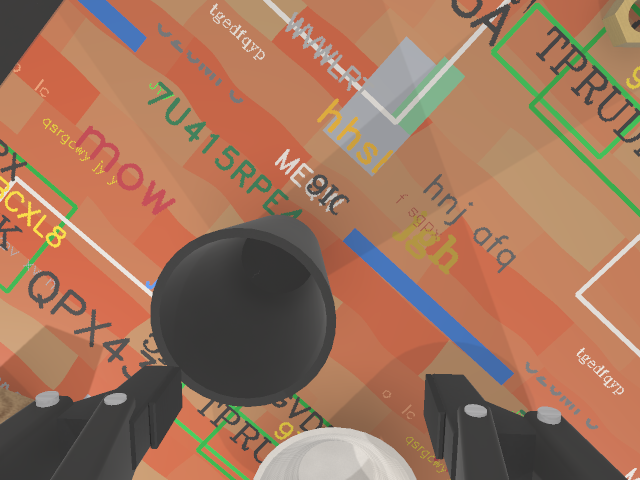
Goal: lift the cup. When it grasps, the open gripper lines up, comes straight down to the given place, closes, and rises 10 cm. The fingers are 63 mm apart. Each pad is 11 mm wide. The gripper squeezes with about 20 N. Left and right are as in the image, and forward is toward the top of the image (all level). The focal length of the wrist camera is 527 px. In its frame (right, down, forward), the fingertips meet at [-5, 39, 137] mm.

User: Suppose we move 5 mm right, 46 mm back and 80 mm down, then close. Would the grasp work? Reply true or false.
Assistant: false
